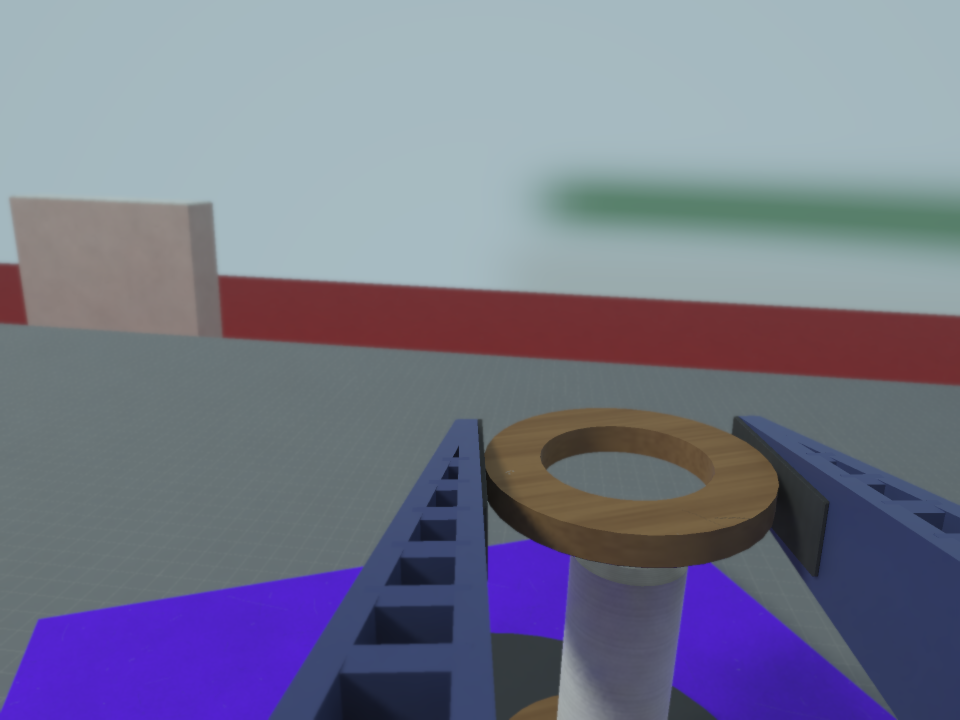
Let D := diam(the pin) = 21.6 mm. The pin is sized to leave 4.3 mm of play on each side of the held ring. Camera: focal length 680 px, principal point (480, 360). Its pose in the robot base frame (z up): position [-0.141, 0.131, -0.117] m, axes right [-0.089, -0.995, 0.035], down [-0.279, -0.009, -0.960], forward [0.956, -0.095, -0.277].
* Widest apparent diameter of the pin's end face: 97 px
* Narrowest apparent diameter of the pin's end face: 48 px
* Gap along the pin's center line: 11.9 mm
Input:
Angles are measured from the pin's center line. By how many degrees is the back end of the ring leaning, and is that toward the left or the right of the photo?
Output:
2°, toward the left.
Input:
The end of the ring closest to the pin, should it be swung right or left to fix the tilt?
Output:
It should be swung left.
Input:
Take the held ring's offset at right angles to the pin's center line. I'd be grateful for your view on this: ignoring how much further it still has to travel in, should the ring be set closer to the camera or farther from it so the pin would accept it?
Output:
farther
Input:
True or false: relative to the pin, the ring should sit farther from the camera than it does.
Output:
True
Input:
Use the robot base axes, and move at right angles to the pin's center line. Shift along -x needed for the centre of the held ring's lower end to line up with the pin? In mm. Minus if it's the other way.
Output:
-0.9
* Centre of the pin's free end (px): (629, 542)
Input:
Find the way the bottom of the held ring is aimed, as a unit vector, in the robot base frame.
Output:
[0.02, -0.04, -1.00]
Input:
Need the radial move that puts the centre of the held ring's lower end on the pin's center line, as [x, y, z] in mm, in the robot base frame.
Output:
[0.9, -2.6, 0.0]
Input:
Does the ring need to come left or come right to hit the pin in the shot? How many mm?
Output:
Right, 2.2 mm
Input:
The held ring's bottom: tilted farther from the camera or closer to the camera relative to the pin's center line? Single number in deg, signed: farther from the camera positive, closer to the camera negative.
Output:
2
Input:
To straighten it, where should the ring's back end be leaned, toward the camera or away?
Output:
It should be leaned away from the camera.
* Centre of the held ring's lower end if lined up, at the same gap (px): (636, 484)
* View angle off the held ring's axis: 63°
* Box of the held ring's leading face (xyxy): [484, 432, 774, 568]
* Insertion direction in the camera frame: [-0.03, 0.96, 0.28]
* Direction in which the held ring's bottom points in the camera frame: [0.00, 0.96, 0.29]
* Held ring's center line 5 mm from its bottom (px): (625, 462)
